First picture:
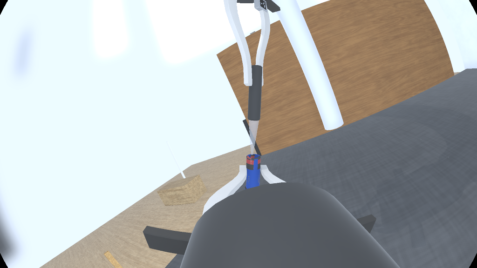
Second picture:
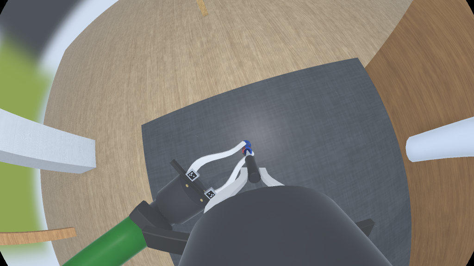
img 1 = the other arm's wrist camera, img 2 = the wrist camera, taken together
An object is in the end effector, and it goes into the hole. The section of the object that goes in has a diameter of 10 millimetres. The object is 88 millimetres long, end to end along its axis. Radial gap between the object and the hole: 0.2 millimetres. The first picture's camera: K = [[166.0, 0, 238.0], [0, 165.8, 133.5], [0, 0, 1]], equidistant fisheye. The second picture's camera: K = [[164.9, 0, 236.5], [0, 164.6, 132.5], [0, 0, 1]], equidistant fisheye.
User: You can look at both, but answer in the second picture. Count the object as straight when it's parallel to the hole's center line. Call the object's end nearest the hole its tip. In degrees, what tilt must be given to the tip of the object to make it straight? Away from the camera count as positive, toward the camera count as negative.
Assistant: +2°
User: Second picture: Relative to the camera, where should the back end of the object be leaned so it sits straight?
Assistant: Toward the camera
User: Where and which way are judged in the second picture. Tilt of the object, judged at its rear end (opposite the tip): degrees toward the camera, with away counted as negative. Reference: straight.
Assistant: -2°
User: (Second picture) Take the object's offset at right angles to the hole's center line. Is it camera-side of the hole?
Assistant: Yes.
